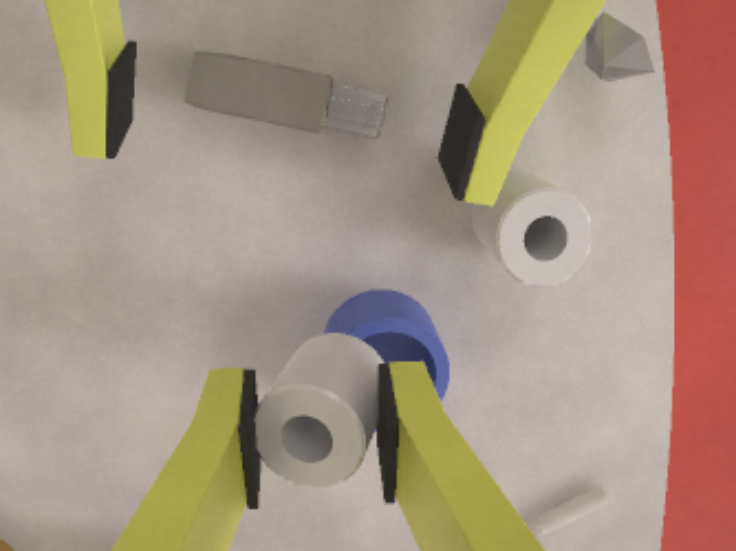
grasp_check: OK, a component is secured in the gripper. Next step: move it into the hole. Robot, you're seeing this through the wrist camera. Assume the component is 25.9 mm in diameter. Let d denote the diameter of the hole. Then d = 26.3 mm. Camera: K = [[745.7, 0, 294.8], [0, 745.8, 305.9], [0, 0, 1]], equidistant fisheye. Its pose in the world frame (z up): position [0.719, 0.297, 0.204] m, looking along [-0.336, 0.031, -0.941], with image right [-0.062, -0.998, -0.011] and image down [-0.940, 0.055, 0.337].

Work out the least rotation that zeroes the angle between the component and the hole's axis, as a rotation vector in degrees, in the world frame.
[16, 0, 0]

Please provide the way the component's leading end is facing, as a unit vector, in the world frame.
[0.00, -0.27, -0.96]

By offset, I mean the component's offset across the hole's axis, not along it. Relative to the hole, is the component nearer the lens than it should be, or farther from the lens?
Nearer

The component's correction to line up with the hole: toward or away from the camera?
Away

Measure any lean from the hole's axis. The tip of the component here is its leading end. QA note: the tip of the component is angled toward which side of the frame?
Right

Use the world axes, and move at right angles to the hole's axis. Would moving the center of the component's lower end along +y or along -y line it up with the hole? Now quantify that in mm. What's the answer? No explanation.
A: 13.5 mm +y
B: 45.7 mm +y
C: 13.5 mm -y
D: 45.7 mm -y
C

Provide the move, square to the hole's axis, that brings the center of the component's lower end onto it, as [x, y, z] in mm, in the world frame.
[-5.6, -13.5, 0.0]
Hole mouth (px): [387, 377]
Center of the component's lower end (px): [338, 381]
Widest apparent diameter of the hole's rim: 98 px
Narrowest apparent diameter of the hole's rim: 87 px
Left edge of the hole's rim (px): [339, 386]
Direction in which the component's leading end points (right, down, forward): [0.28, -0.34, 0.90]
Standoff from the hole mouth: 12.2 mm
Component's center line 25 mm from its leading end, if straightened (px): [343, 430]
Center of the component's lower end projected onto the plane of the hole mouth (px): [336, 361]
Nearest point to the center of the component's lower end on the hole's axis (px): [392, 398]
